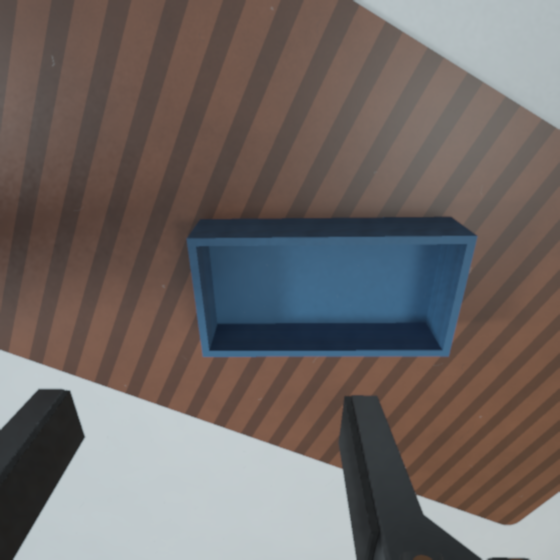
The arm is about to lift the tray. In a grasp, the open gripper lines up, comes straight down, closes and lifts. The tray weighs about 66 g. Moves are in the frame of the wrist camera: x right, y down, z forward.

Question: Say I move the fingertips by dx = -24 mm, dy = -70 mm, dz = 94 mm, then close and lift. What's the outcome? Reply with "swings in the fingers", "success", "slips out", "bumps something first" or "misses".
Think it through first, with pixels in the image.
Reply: Open fingertips: [131, 217] and [266, 219]
Their height above the table: 9 mm
Way in: a finger hits the tray at [264, 245].
Answer: bumps something first
